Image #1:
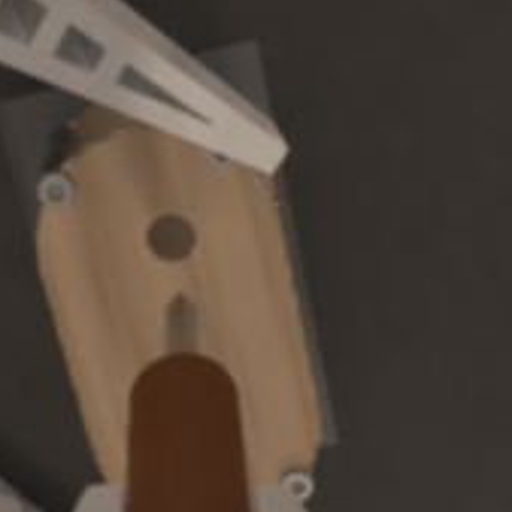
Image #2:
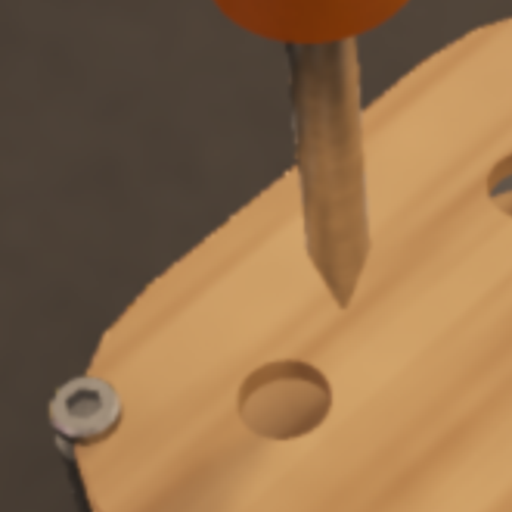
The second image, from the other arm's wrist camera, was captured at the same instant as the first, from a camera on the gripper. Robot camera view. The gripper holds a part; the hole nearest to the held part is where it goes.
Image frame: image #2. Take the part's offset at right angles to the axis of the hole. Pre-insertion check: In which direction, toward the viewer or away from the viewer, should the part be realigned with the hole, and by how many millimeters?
Toward the viewer, 3.6 mm
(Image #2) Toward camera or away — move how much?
3.6 mm toward the camera.
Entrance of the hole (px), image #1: (171, 238)
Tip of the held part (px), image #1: (180, 293)
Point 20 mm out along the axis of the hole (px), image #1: (172, 292)
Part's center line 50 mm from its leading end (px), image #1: (186, 477)
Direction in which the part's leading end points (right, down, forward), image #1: [0.01, -0.52, 0.85]
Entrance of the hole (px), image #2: (284, 399)
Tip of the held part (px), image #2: (343, 305)
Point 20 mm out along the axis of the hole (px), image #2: (254, 218)
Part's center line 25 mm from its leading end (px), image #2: (321, 53)
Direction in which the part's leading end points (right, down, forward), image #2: [0.07, 0.64, 0.76]
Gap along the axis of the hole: 4.9 mm
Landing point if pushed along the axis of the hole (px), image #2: (348, 347)
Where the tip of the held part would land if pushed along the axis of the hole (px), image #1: (179, 280)
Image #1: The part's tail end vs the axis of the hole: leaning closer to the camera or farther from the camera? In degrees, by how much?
Farther, 1 deg
